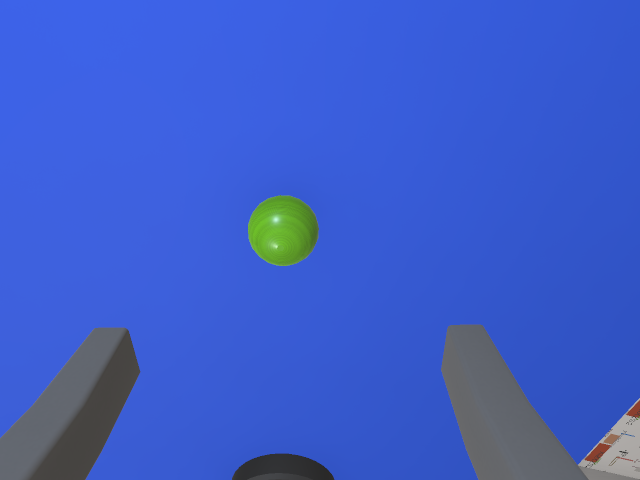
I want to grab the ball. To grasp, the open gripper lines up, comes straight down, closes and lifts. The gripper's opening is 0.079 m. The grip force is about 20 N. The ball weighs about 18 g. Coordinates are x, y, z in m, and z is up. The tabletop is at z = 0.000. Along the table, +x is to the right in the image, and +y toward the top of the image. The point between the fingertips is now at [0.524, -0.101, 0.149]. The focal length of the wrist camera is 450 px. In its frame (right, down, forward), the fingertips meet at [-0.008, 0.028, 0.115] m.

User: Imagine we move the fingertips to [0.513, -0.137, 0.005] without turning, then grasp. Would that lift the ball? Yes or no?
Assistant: Yes

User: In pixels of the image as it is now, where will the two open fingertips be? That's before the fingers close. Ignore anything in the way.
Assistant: [220, 223] and [358, 221]

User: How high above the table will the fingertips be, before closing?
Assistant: 0.005 m

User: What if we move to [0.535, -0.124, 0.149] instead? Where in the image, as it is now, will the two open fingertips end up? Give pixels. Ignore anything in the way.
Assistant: [192, 413] and [475, 412]

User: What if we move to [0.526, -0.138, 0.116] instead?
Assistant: [194, 365] and [414, 363]

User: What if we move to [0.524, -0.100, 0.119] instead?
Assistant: [169, 282] and [421, 280]
